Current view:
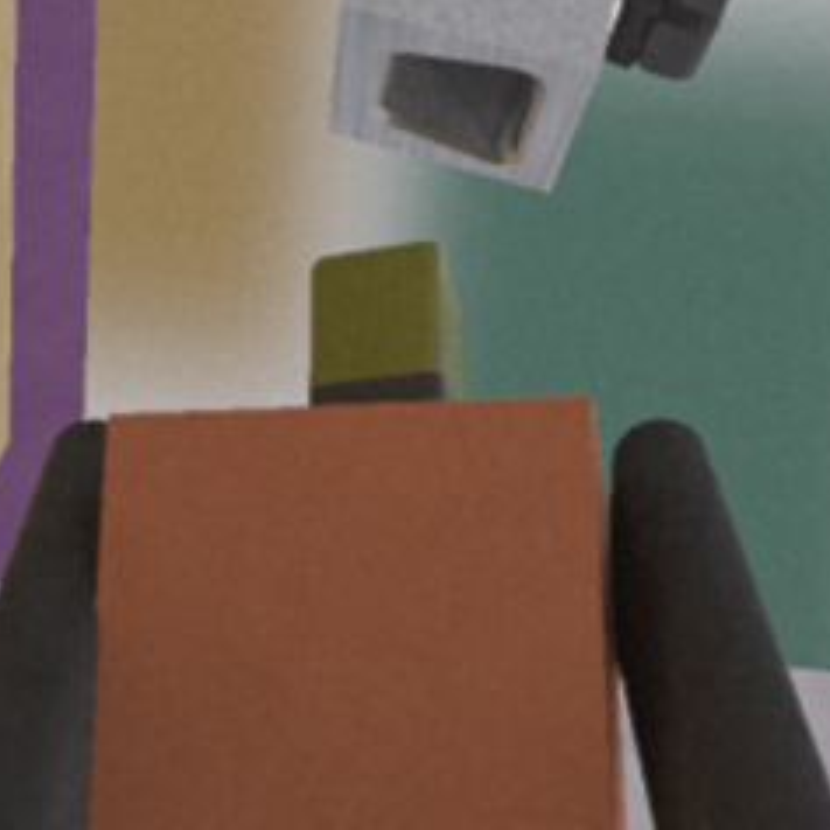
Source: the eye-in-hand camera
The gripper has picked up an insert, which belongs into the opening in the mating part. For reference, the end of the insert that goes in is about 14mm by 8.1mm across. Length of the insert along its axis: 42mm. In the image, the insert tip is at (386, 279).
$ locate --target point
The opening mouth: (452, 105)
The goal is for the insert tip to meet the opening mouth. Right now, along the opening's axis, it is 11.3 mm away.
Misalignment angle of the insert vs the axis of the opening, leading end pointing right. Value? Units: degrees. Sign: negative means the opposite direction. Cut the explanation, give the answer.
-15
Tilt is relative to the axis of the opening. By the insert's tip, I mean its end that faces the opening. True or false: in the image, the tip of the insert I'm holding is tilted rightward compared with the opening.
False
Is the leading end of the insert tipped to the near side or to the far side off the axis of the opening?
Far side
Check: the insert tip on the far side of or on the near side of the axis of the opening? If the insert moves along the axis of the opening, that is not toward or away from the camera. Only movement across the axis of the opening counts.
Far side
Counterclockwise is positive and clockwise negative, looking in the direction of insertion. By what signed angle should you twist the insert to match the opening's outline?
-11°
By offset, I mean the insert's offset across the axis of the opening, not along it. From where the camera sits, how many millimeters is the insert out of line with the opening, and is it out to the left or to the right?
1.1 mm, to the left
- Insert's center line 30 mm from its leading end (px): (387, 807)
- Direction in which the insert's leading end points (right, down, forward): [0.00, -0.89, 0.45]
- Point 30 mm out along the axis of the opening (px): (323, 584)
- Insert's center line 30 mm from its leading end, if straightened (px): (248, 788)
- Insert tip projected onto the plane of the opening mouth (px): (432, 114)
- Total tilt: 15°
